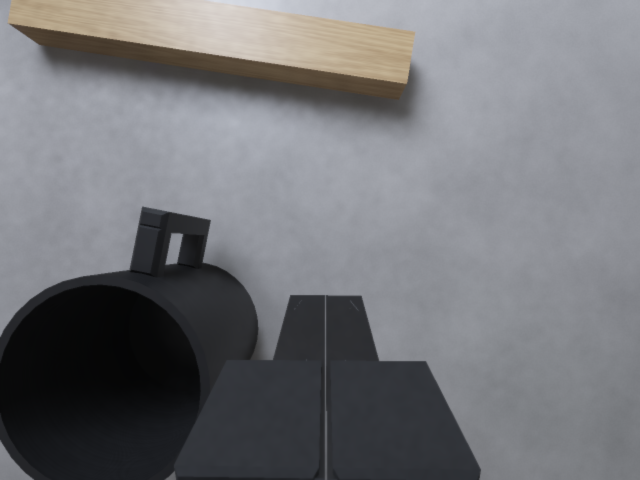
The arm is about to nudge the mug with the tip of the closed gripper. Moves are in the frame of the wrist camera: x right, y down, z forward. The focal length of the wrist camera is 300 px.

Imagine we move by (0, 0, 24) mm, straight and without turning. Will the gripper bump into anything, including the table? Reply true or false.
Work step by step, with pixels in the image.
Path of the gripper's tip: (325, 317) to (325, 304)
Height above the table: 73 mm to 48 mm
Nothing is in the way.
Answer: false

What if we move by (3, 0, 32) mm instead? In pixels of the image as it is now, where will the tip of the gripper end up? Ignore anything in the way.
(330, 299)

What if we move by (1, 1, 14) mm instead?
(326, 311)
